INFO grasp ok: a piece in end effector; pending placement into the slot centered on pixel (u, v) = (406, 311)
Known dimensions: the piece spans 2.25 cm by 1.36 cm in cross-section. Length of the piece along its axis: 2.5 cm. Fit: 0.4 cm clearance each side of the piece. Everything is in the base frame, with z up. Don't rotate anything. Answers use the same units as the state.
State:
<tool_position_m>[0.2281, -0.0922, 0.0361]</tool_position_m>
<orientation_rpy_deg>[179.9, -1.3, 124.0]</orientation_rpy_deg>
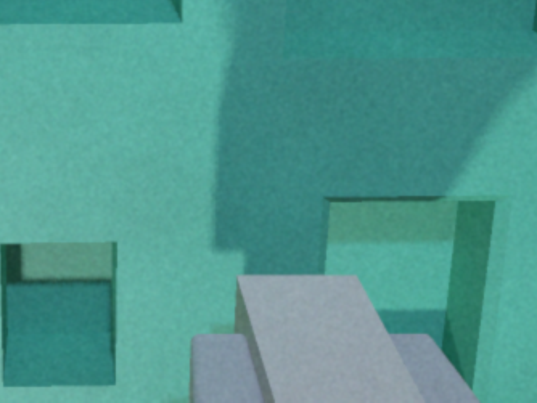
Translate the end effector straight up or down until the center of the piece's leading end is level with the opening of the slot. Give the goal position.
[0.2281, -0.0922, 0.0229]
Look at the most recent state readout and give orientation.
[179.9, -1.3, 124.0]
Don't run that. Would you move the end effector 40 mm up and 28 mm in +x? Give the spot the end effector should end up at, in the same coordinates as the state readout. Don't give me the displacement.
[0.2561, -0.0922, 0.0761]
